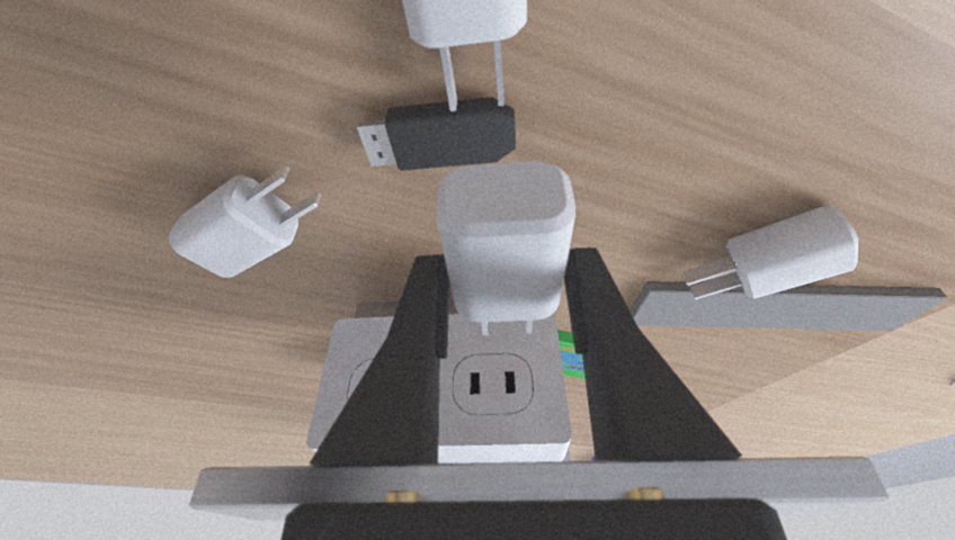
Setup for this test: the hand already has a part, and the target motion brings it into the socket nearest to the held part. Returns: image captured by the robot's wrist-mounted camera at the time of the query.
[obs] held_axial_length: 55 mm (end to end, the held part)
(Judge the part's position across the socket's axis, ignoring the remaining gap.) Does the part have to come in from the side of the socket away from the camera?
Yes
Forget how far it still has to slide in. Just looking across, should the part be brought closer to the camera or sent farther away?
closer
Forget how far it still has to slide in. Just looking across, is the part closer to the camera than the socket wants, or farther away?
farther away
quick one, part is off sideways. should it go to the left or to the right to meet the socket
to the left
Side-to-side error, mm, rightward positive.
5.7 mm
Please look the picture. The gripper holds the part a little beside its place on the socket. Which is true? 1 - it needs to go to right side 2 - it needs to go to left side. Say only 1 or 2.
2
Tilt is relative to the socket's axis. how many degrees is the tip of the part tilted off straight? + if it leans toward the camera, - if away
-3°
